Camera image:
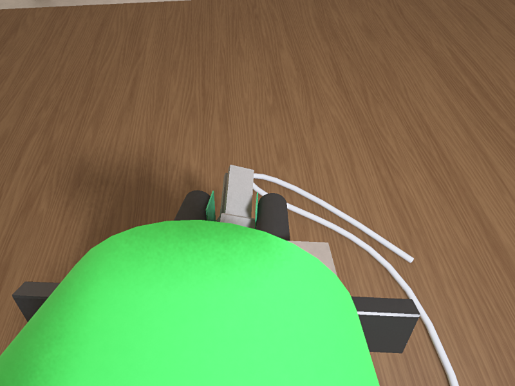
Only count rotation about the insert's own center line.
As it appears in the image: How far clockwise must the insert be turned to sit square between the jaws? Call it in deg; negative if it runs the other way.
-21
